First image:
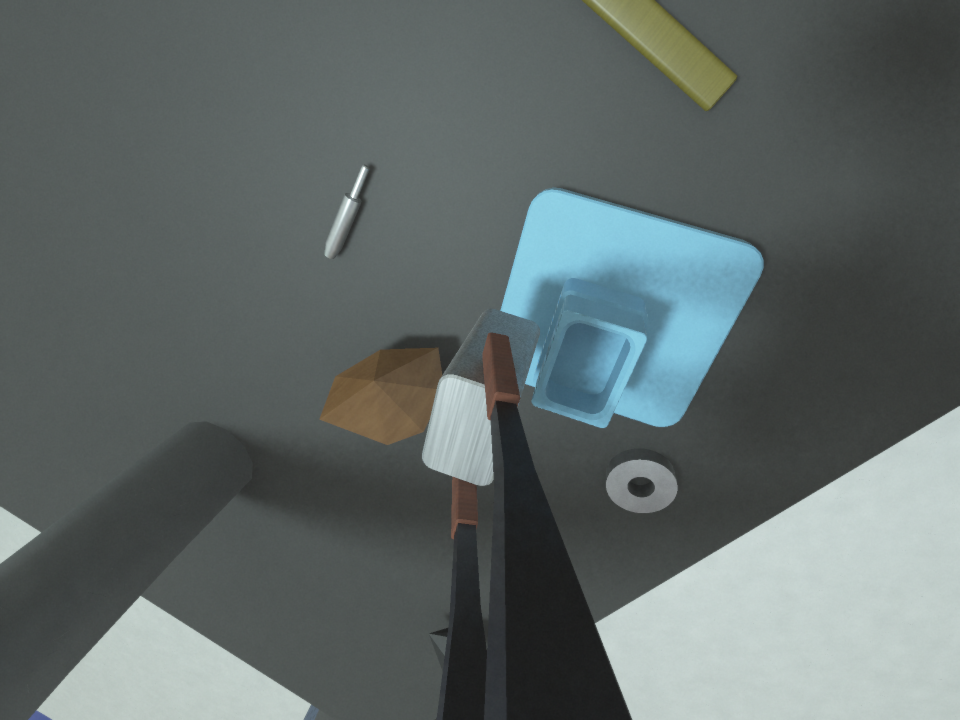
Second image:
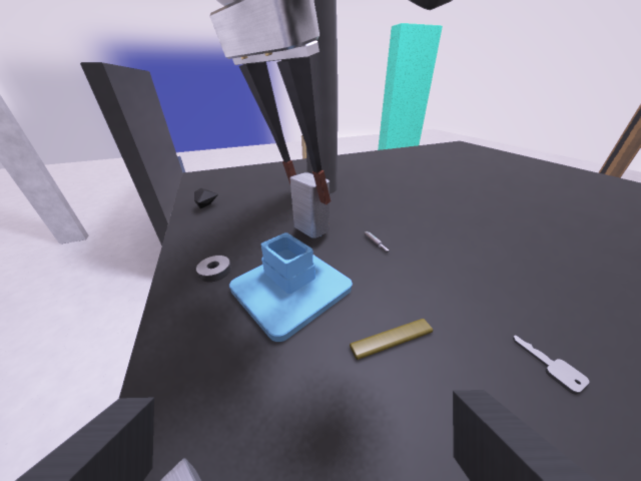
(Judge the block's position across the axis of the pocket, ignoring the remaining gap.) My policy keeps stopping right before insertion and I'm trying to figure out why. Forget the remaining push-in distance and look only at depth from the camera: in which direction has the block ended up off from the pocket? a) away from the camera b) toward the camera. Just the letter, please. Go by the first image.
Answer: b

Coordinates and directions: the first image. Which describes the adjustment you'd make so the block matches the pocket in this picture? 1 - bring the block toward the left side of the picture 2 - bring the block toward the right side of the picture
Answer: 2
